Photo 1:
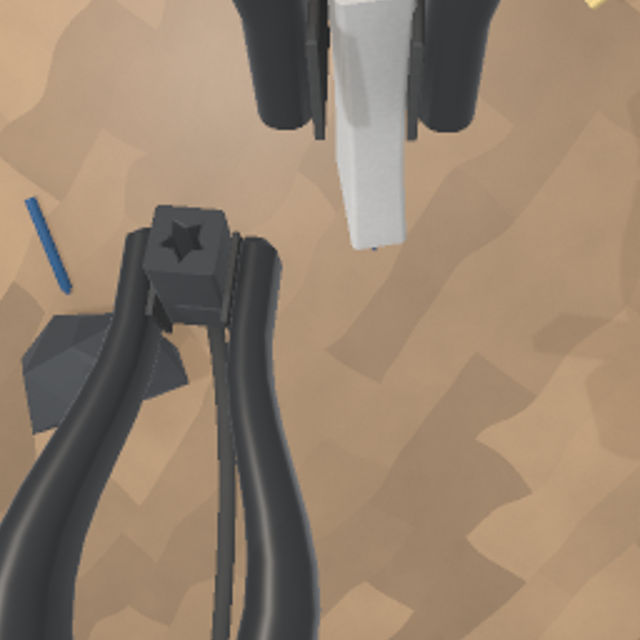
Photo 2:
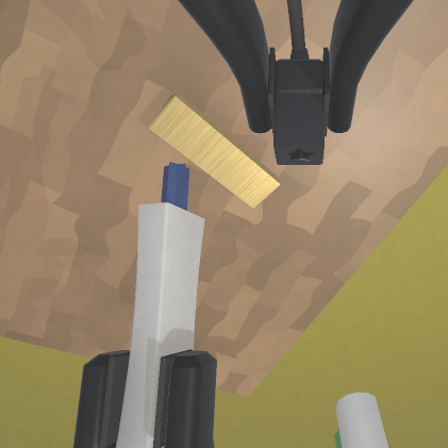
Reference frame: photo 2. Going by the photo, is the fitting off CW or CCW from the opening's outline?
It's off 15.4° CCW.
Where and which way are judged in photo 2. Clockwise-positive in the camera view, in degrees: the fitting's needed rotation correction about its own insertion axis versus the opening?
15.4°
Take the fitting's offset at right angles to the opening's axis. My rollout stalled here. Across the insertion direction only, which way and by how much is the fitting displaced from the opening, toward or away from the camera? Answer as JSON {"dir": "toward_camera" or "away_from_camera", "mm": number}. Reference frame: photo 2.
{"dir": "away_from_camera", "mm": 9}
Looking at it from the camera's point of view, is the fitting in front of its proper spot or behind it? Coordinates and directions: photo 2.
behind
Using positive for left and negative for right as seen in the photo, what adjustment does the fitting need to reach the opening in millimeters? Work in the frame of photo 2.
-30 mm
